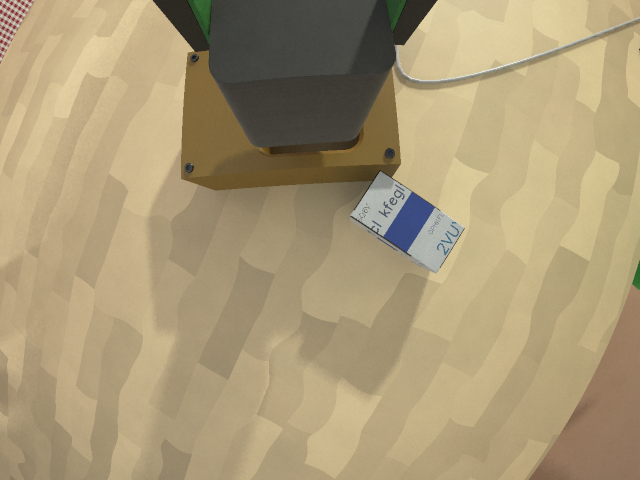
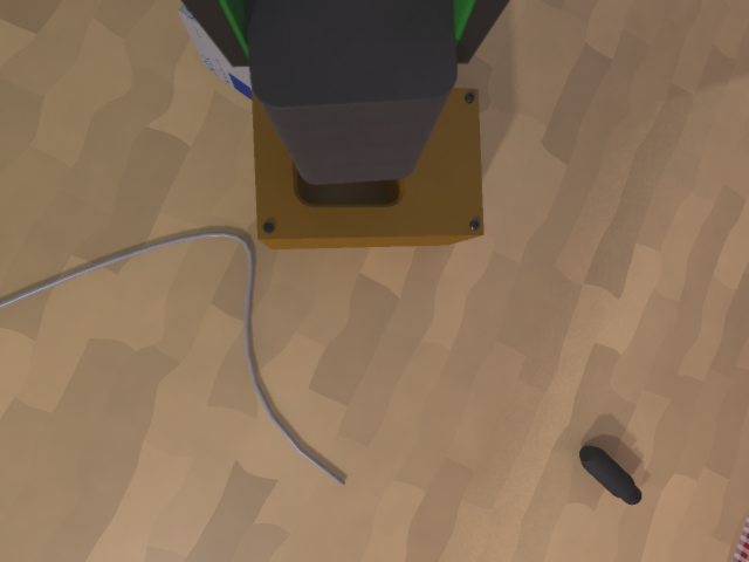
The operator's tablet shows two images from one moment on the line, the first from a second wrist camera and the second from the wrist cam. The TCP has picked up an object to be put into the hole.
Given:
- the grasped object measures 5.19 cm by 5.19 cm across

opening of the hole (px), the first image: (307, 103)
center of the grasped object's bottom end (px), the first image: (300, 92)
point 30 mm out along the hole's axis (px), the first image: (299, 79)
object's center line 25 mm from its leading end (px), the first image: (300, 67)
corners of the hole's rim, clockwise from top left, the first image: (258, 65), (354, 56), (360, 148), (258, 154)
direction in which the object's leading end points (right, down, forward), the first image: [-0.04, 0.00, 1.00]
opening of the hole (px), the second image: (349, 151)
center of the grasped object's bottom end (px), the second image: (354, 124)
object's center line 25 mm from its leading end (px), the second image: (353, 93)
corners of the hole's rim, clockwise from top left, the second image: (293, 96), (397, 101), (402, 203), (298, 203)
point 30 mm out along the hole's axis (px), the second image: (355, 124)
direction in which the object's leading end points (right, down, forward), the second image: [-0.04, 0.00, 1.00]
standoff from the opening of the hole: 23.1 mm
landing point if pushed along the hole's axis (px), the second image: (349, 144)
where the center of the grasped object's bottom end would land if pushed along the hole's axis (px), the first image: (306, 109)

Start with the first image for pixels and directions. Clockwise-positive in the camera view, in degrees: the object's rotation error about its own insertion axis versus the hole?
-2°

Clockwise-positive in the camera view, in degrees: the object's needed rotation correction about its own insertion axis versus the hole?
2°

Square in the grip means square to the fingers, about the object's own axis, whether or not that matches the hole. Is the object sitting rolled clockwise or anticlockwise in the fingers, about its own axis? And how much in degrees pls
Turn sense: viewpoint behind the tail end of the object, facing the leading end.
2 degrees anticlockwise

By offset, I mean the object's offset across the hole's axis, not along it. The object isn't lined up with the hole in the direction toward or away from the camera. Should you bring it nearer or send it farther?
Farther

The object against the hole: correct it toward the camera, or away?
away

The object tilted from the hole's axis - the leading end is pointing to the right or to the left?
left
